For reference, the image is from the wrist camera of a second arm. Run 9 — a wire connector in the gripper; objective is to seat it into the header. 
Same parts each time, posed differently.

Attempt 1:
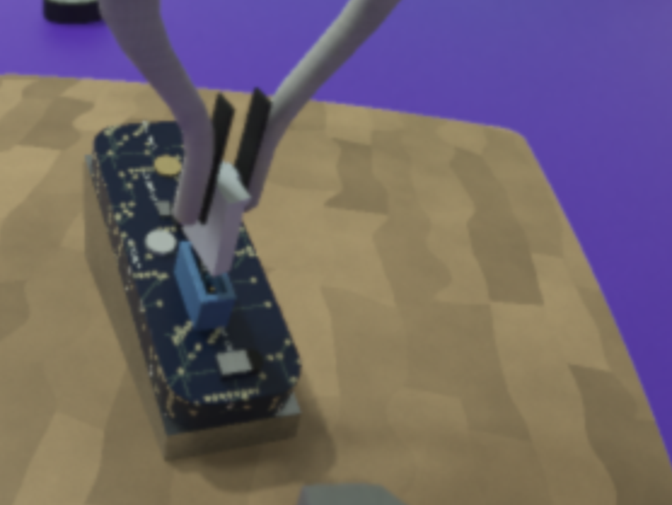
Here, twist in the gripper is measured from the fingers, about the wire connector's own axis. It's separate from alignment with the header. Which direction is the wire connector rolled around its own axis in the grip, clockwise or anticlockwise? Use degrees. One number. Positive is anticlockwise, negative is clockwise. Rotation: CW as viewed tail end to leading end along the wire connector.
0
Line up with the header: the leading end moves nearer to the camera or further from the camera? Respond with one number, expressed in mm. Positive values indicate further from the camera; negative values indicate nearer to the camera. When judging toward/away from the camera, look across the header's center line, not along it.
1
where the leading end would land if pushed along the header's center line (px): (201, 270)

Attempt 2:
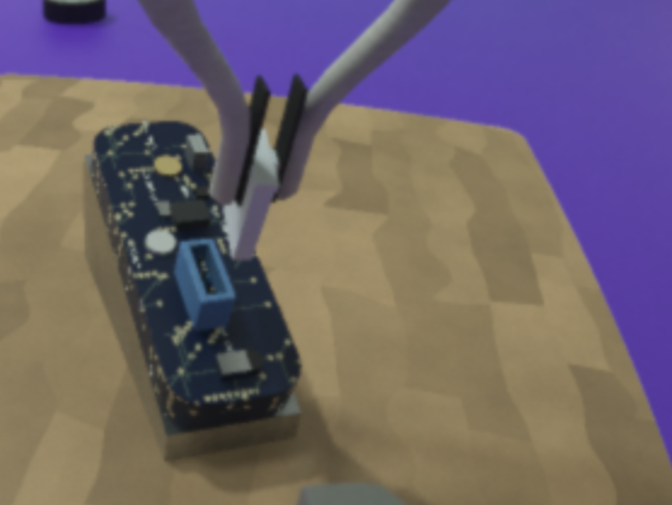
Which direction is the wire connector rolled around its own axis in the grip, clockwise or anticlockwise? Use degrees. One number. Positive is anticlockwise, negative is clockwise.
-10
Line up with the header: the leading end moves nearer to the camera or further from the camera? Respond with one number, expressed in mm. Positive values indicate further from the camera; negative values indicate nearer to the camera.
-2
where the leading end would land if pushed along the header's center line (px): (228, 266)

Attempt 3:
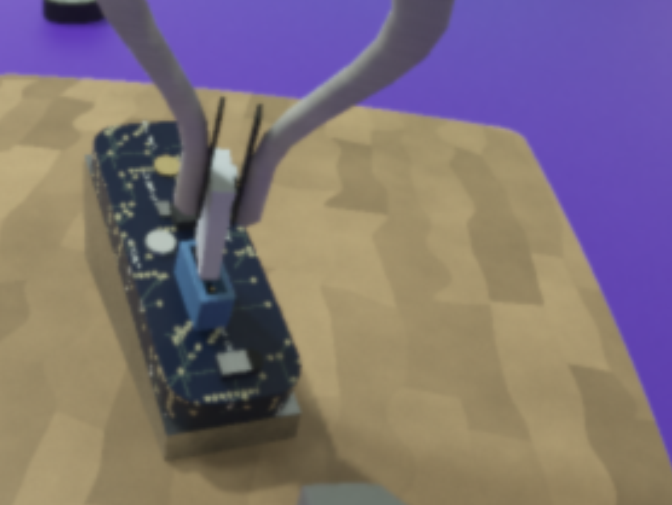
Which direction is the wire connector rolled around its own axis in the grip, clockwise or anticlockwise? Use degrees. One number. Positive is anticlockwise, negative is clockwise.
9
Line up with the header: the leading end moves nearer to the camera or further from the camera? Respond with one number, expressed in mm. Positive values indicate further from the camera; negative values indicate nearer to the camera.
-1
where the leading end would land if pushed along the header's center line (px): (205, 263)

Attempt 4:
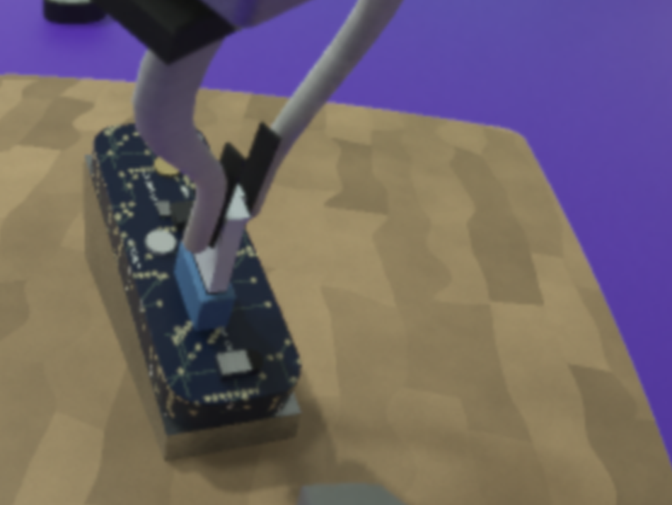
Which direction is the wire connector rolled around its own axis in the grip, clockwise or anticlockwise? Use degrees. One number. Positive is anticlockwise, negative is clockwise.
-27
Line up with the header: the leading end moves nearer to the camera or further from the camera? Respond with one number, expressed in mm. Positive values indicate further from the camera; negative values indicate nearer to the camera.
0
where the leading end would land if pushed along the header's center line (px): (207, 268)

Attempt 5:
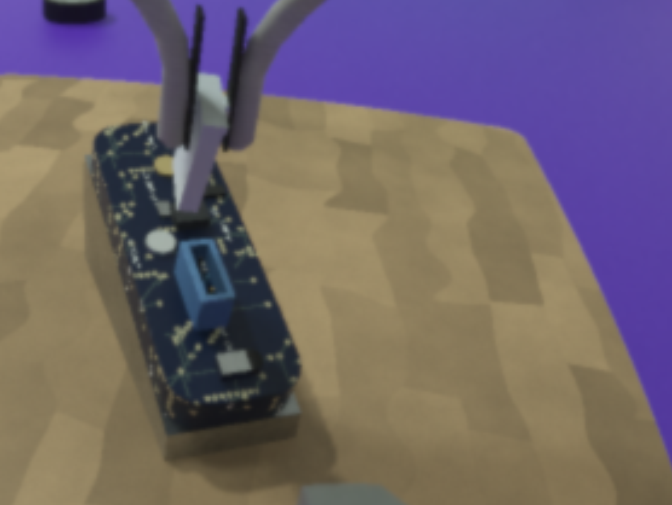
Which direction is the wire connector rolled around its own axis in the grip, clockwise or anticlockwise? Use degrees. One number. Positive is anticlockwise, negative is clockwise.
0
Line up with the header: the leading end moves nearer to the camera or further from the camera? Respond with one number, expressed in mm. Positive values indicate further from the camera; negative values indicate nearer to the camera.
-3
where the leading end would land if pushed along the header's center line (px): (172, 250)

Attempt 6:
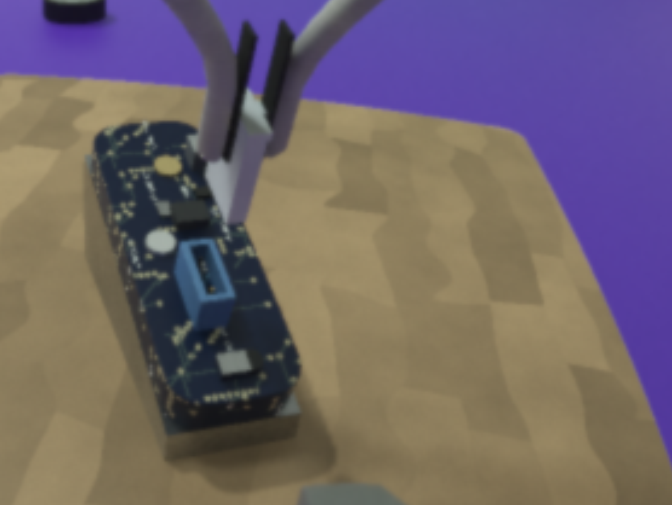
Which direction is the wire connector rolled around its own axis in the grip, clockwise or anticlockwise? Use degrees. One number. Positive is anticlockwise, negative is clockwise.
0
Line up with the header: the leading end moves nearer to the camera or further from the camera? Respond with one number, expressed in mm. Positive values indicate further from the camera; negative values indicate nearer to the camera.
0
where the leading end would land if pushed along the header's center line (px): (207, 268)

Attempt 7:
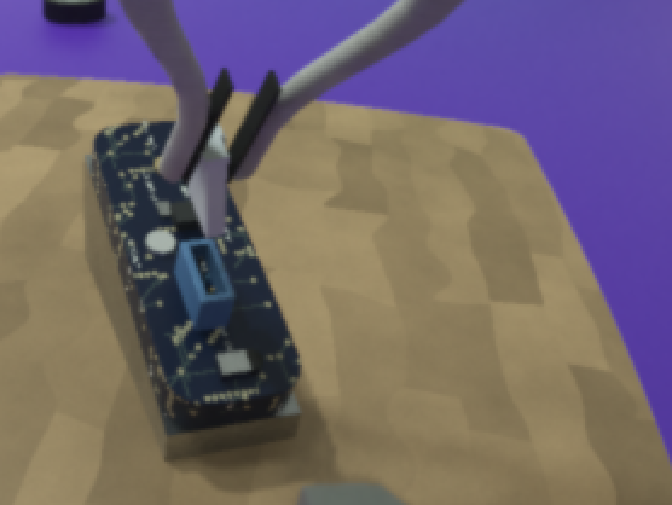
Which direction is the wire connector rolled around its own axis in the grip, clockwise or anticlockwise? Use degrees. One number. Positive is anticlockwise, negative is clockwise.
0
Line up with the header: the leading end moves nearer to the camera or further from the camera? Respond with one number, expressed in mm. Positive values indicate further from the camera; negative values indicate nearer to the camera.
-6
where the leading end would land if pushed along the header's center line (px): (198, 247)

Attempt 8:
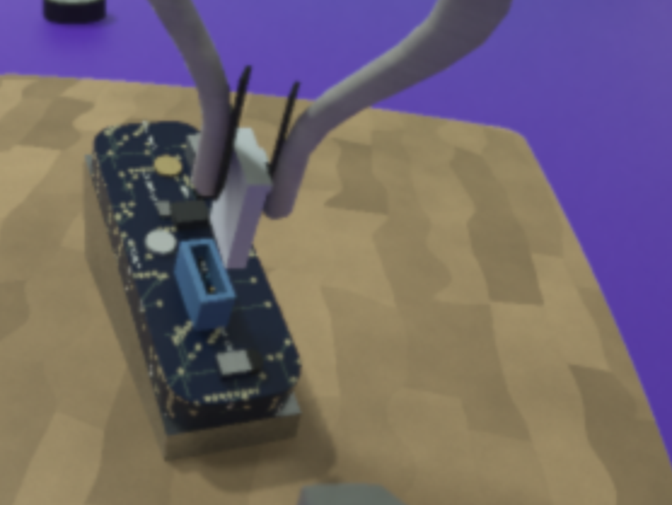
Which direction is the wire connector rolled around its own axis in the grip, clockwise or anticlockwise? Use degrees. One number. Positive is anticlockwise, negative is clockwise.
31
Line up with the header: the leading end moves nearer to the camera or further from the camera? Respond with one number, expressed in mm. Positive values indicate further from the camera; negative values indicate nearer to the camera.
6
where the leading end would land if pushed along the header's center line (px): (214, 289)
